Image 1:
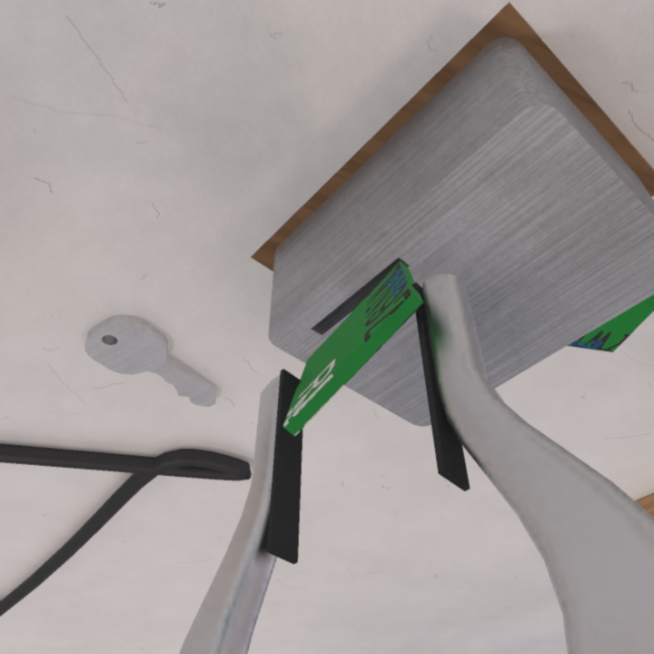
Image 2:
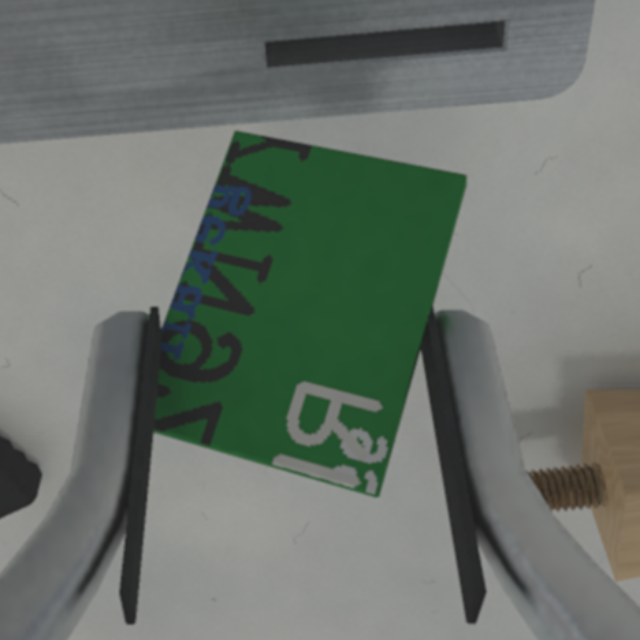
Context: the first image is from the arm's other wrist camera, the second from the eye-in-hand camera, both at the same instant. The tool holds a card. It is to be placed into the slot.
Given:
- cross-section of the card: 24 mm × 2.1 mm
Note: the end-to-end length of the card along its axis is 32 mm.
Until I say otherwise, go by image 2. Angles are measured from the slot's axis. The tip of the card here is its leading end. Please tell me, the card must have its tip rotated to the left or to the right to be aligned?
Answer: To the left.
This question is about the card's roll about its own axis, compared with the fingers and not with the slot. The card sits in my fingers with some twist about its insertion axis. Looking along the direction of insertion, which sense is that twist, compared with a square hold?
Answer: Counterclockwise
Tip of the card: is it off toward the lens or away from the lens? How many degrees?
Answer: Toward the lens, 24°
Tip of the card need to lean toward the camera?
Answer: No
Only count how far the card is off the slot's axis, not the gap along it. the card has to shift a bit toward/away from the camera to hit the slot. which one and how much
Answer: toward, 4.8 mm
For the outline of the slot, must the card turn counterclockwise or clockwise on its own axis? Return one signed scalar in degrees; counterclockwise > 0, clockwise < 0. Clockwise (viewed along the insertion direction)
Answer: -1
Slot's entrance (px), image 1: [358, 300]
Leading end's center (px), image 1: [357, 315]
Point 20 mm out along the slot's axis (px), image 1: [362, 378]
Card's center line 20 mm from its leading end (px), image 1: [353, 343]
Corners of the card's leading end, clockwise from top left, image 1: [399, 260], [408, 268], [316, 366], [307, 359]
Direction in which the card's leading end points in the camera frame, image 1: [0.07, -0.23, 0.97]
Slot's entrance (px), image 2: [384, 46]
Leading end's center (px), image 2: [348, 156]
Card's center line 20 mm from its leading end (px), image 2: [288, 338]
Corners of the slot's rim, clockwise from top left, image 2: [264, 43], [506, 22], [503, 48], [266, 69]
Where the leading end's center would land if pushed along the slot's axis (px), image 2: [341, 94]
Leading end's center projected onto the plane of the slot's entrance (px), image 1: [354, 272]
